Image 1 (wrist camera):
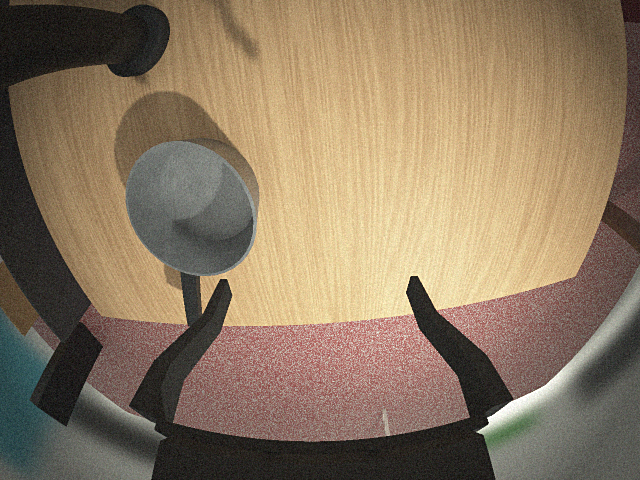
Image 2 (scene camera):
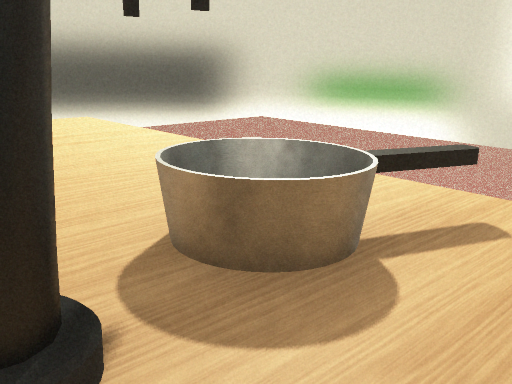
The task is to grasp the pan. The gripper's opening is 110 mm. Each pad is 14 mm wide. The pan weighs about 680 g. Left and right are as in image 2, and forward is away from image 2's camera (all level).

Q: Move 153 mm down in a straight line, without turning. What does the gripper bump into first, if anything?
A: The pan
